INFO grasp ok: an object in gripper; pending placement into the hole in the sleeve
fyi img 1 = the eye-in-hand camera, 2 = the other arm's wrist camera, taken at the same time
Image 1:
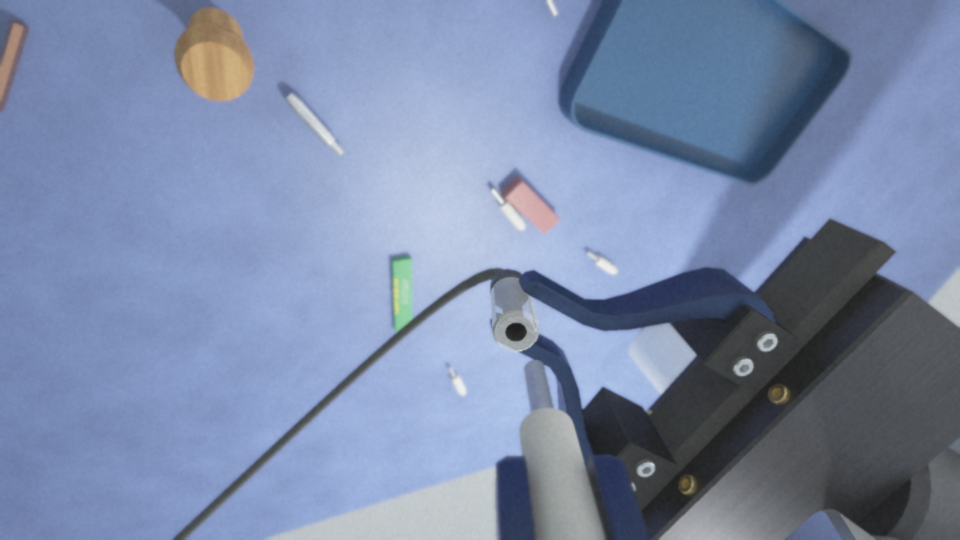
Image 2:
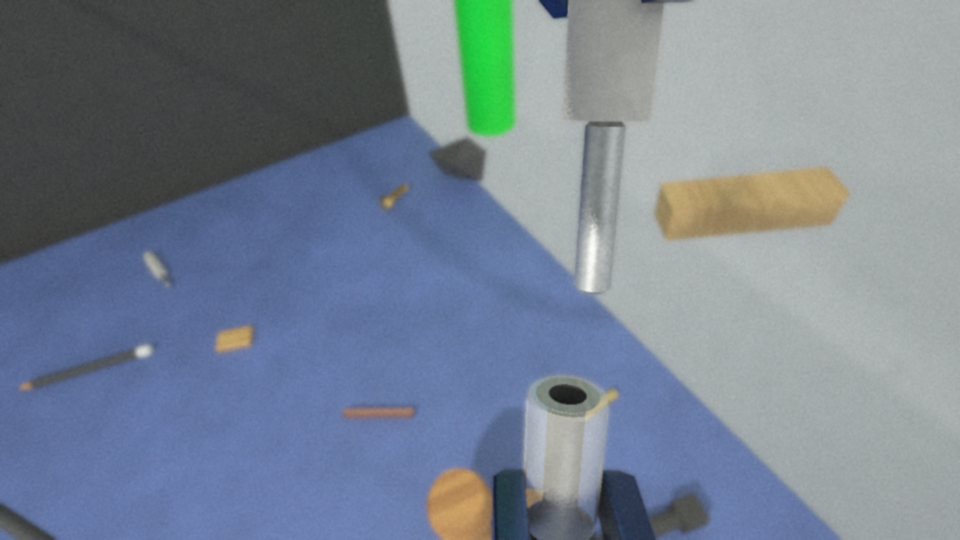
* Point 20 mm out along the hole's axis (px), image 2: [578, 237]
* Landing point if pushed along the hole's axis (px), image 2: [582, 403]
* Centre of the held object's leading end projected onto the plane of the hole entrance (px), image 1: [526, 330]
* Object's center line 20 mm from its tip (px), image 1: [548, 439]
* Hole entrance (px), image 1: [516, 332]
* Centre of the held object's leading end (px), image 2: [591, 290]
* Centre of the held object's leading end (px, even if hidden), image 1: [533, 367]

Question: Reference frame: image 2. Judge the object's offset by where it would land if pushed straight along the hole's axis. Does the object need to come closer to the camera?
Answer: No.

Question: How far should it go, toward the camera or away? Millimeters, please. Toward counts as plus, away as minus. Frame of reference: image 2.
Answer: -1 mm
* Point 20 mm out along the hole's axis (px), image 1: [524, 385]
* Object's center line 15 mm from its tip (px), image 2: [603, 150]
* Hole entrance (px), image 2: [567, 394]

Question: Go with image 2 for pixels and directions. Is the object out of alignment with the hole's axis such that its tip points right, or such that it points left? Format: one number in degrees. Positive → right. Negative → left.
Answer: 0
